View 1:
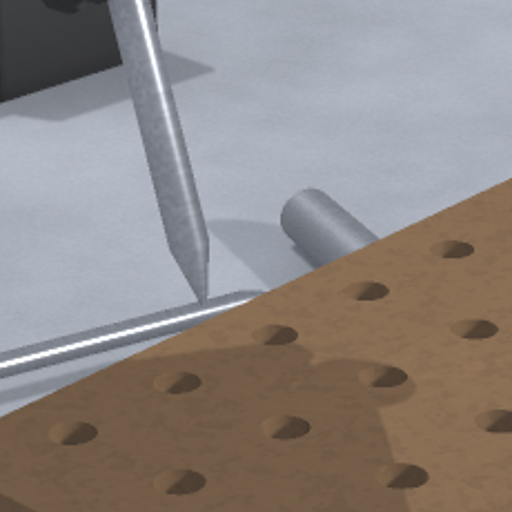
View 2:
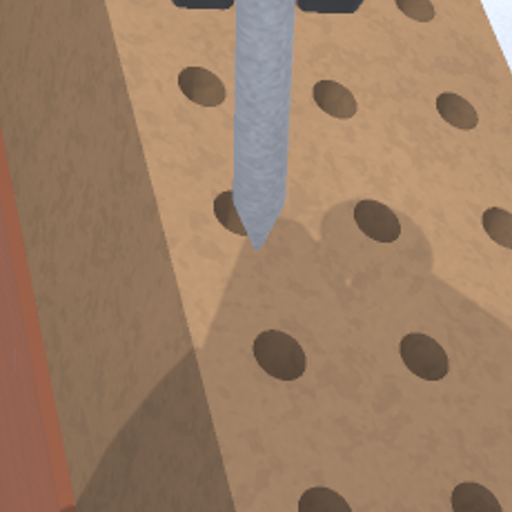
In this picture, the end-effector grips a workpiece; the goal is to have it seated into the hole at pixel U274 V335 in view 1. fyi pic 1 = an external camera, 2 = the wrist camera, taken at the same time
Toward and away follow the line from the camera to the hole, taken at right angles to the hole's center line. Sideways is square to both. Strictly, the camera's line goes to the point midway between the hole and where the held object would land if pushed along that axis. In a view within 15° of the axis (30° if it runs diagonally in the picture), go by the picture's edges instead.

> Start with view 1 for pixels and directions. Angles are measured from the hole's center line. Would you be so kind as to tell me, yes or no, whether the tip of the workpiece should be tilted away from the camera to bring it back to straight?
Yes

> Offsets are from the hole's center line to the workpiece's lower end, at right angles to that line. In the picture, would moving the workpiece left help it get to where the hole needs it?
No

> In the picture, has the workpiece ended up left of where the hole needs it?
Yes

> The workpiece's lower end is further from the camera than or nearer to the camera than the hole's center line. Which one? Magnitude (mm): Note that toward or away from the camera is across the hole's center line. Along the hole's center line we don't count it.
nearer, 3.4 mm

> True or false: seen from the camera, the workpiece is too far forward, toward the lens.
True

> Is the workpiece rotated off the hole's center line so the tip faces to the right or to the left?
right

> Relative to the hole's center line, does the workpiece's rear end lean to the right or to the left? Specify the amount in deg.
left, 12 degrees
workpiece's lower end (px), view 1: (204, 304)
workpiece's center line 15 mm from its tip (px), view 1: (167, 155)
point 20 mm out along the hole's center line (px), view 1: (269, 147)
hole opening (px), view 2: (238, 213)
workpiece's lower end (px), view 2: (257, 247)
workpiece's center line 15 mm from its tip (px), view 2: (261, 119)
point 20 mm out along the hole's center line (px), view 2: (345, 60)
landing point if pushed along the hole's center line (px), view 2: (231, 283)
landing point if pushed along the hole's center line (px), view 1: (206, 351)

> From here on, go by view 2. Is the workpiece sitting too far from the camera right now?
No
